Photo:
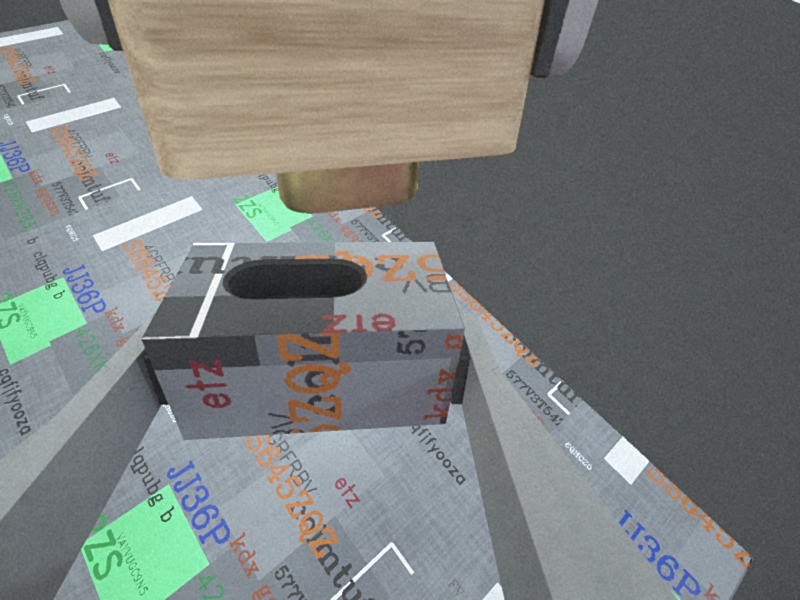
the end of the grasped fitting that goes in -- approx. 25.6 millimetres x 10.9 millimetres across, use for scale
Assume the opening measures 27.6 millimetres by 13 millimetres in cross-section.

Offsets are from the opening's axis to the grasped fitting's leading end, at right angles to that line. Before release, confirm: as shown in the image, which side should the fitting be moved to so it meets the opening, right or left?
Left

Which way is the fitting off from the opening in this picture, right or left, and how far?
Right, 11.4 mm

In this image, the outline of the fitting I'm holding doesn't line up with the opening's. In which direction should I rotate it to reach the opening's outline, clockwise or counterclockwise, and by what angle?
Clockwise, 13°.
